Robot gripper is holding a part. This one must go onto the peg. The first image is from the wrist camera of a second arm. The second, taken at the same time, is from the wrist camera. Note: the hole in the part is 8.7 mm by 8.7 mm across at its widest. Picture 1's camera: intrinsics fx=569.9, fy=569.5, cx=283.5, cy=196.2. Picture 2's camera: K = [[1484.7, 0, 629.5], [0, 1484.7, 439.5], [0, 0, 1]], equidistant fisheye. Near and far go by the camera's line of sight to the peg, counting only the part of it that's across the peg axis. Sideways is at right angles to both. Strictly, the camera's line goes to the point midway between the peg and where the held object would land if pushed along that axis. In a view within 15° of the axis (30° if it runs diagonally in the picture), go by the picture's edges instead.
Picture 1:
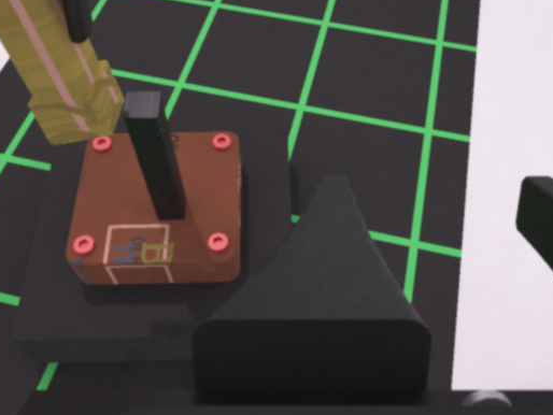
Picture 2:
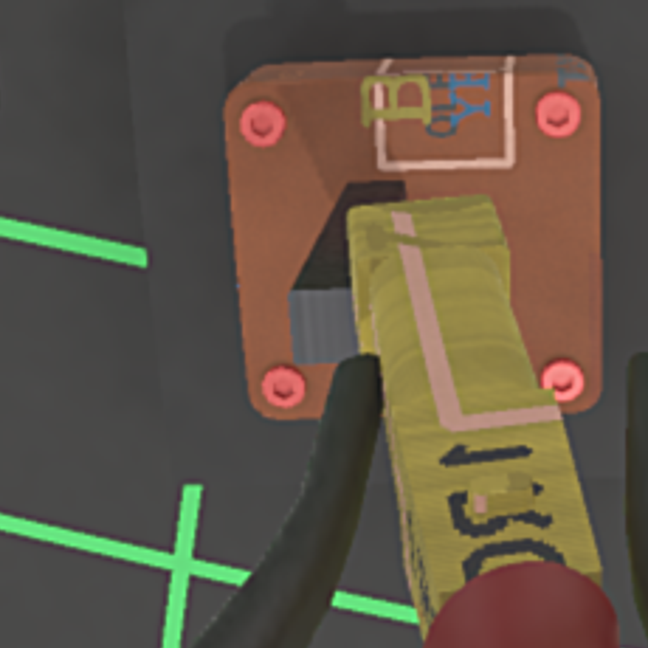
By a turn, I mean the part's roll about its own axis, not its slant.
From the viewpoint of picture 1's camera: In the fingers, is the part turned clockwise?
Yes
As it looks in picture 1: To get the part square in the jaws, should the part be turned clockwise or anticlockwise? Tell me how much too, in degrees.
Anticlockwise, 2.6°
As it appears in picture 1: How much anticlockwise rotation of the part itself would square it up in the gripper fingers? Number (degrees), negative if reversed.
2.6
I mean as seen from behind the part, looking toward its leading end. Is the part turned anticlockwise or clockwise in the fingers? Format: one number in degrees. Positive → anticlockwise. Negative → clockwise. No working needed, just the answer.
-2.6
